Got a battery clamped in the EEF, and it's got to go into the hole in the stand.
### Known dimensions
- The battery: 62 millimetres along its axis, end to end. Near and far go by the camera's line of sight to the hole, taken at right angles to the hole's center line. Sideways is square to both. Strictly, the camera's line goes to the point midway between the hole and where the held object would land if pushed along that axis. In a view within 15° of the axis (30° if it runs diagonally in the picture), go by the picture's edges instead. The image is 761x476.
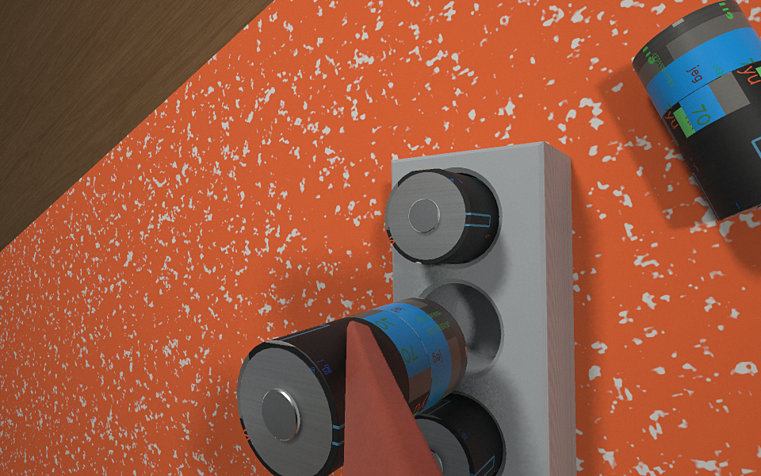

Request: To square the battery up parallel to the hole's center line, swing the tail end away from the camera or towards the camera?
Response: towards
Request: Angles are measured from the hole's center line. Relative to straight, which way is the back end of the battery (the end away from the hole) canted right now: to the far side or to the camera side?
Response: Far side
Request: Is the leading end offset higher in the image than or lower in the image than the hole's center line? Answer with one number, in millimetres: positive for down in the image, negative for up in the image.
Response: 1.9
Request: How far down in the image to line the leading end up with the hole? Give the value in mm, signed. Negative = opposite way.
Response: -1.9
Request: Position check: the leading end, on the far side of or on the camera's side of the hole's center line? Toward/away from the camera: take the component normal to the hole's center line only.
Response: camera's side
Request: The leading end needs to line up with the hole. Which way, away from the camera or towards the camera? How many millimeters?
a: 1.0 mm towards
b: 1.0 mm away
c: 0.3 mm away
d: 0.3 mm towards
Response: b
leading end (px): [421, 347]
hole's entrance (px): [454, 329]
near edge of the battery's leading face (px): [463, 333]
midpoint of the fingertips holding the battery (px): [332, 385]
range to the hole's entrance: 19.2 cm
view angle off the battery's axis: 35°
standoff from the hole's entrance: 28.8 mm
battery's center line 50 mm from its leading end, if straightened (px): [321, 384]
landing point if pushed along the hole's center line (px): [458, 333]
